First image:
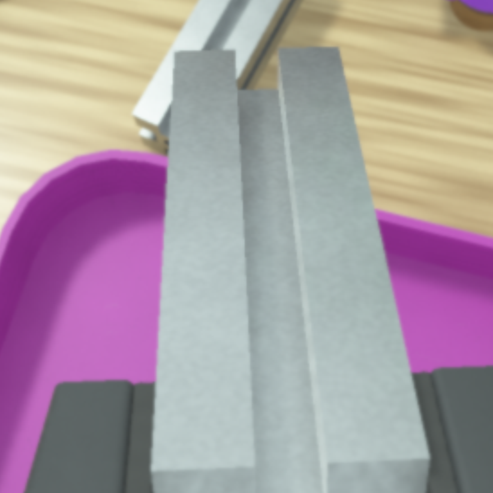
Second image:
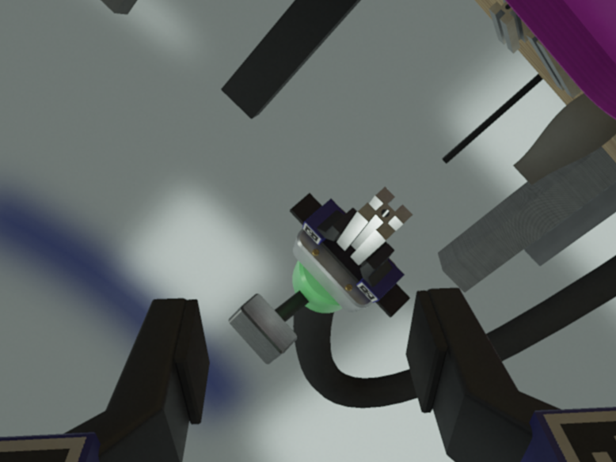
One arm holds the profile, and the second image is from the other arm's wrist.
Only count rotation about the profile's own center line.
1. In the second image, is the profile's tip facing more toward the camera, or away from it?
toward
